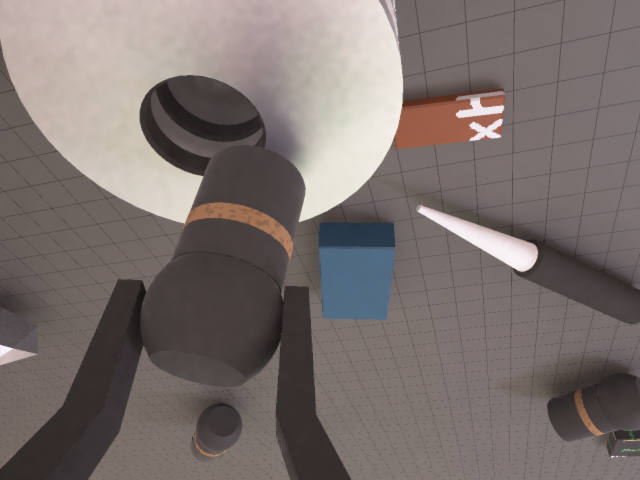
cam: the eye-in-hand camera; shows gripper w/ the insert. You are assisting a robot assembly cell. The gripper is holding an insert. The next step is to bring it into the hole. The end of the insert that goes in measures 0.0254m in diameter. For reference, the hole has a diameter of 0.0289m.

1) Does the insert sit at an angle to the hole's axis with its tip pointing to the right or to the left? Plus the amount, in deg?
Right, 5°
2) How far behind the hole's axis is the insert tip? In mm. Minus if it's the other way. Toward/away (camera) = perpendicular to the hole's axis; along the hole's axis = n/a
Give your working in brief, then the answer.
Tip at (257, 178), hole at (203, 131)
Gap along the axis ≈ 5.7 mm
Pushed straight in, it lands at (260, 163)
Its miss has a component of 16.9 px away from the viewer
Scale that way ≈ 2.99 px/mm
Offset = 16.9 / 2.99 = 5.7 mm
So: 5.7
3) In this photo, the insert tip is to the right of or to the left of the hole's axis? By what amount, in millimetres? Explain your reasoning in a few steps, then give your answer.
Tip at (257, 178), hole at (203, 131)
Gap along the axis ≈ 5.7 mm
Pushed straight in, it lands at (260, 163)
Its miss has a component of 62.8 px to the right
Scale that way ≈ 4.03 px/mm
Offset = 62.8 / 4.03 = 15.6 mm
So: Right, 15.6 mm
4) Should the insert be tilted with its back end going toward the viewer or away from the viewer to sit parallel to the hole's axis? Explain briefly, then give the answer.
If it were straight, the insert would be seen about 44° from end-on
It's seen about 53° from end-on
Its back end leans 53 - 44 = 9° away from the viewer, so its tip points toward the viewer
So: Toward
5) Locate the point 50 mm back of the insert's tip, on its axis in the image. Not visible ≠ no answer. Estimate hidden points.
(198, 368)
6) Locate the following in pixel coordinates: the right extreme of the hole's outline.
(260, 146)
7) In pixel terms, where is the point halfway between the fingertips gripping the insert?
(216, 299)
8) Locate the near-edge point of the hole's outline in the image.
(212, 82)
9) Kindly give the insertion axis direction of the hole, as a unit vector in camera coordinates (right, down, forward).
[0.04, -0.76, 0.64]
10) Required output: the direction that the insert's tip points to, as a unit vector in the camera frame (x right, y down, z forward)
[0.17, -0.83, 0.54]
